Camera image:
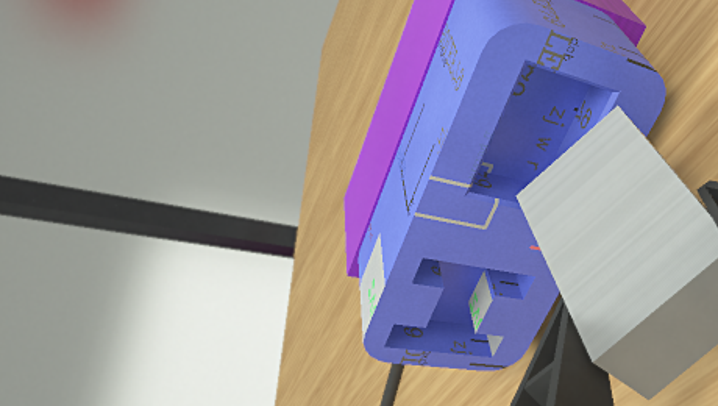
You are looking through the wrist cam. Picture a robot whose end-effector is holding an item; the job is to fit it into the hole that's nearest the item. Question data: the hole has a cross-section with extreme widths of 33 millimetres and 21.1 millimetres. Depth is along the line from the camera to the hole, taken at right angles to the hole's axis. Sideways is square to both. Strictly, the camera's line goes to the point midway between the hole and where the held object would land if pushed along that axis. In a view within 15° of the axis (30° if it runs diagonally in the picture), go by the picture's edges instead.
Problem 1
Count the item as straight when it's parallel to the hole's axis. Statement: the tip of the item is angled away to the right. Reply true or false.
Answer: false
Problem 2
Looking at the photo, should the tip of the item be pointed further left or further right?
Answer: It should be pointed further right.
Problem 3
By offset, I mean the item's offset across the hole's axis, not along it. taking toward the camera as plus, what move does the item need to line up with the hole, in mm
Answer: +6.9 mm
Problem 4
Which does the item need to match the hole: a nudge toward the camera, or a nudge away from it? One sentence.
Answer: It needs a nudge toward the camera.
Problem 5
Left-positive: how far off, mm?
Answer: -6.6 mm
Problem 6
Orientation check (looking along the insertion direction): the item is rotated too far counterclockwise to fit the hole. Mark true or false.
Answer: False
